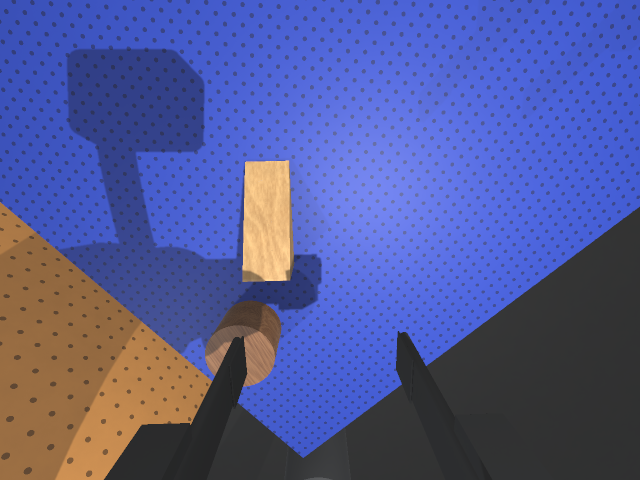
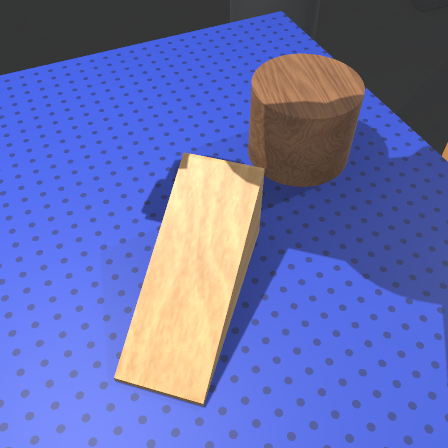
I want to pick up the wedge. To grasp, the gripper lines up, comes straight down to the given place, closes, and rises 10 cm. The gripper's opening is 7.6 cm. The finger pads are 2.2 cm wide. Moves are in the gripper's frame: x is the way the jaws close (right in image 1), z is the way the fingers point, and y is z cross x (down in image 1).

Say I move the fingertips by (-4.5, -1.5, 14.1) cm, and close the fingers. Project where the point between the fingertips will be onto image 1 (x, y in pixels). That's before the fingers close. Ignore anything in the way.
(271, 251)

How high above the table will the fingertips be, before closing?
2.1 cm

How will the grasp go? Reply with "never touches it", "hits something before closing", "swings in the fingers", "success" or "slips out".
success
